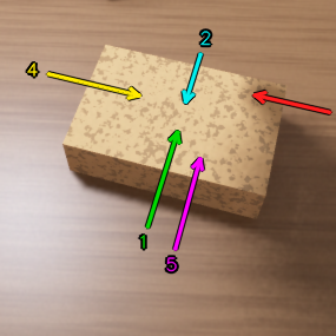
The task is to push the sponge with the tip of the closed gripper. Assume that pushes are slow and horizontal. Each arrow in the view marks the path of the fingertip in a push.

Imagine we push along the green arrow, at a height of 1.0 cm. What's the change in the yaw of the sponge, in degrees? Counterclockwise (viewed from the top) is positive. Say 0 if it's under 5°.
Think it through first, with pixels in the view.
The push goes from (147, 226) to (177, 132).
In the view, it goes mostly up.
The center of mass is at (177, 128).
The push's line passes through the center of mass.
Pushing up, through the center of mass, slides it with almost no turn.
Answer: 0
